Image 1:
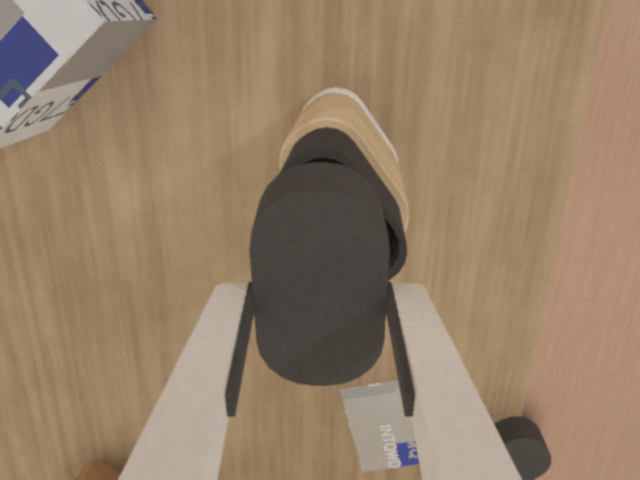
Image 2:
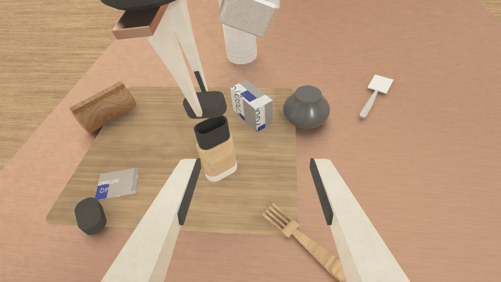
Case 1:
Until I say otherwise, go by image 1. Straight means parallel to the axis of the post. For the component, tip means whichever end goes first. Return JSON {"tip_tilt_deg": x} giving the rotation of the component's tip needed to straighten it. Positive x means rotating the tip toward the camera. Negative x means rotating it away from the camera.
{"tip_tilt_deg": -4}
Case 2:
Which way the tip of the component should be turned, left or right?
It should be turned to the right.
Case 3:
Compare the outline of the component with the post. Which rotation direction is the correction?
Counterclockwise
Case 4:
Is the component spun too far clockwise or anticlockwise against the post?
clockwise
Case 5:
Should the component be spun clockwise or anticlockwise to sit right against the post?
anticlockwise
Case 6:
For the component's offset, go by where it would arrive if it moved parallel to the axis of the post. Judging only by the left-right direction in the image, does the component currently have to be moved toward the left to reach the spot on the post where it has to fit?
No
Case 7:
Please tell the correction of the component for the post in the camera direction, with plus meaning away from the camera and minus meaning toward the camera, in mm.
-2 mm
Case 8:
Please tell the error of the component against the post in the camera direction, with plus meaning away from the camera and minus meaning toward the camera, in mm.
+2 mm
